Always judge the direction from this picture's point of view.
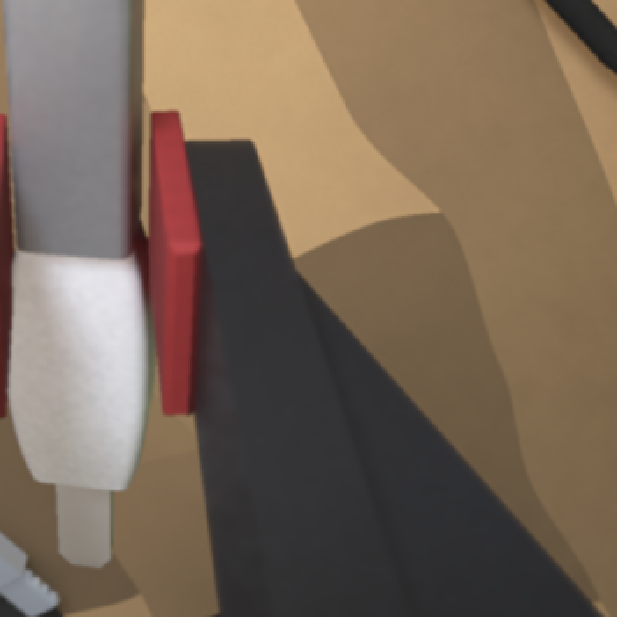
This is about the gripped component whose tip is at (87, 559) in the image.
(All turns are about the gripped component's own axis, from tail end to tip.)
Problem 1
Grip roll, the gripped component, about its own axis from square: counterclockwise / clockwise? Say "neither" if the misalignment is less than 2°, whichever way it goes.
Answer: Clockwise
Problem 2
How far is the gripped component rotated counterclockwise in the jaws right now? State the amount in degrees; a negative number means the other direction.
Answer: -10
